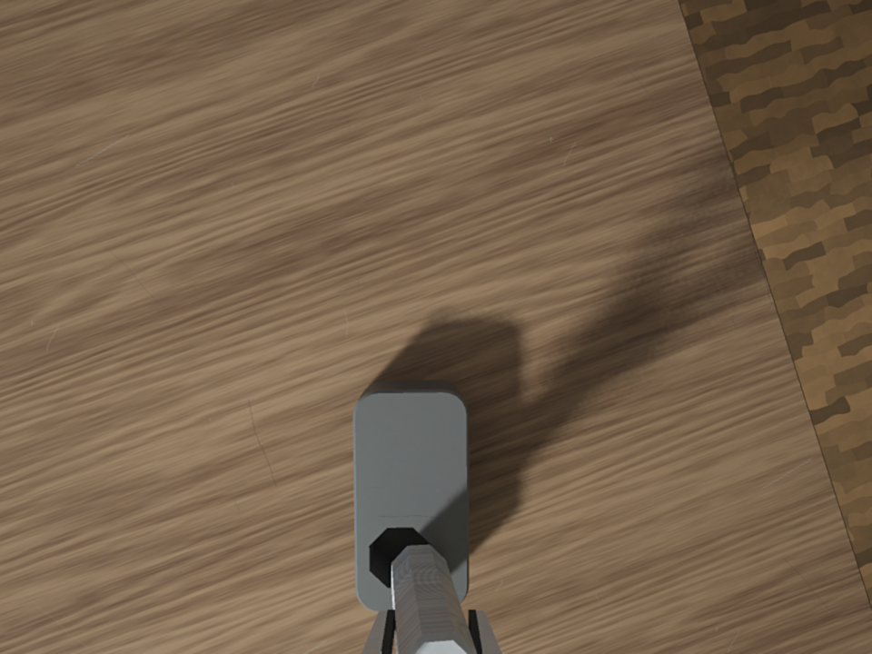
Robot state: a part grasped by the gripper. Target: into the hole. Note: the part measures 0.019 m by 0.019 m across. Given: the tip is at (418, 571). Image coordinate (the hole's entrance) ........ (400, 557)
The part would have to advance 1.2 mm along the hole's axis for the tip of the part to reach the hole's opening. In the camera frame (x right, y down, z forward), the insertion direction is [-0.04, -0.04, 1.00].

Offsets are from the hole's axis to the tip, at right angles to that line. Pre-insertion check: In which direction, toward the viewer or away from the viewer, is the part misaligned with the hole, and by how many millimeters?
Away from the viewer, 4.3 mm
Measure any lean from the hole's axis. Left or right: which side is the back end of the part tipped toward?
Right
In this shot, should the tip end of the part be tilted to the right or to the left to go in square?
It should be tilted to the right.
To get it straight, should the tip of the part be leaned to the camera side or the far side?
Lean it 5.4° to the camera side.
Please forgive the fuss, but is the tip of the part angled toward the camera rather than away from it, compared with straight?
No
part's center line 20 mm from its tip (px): (424, 601)
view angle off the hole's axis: 28.4°
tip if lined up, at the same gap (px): (400, 559)
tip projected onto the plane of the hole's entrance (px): (418, 569)
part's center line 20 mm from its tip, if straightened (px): (419, 607)
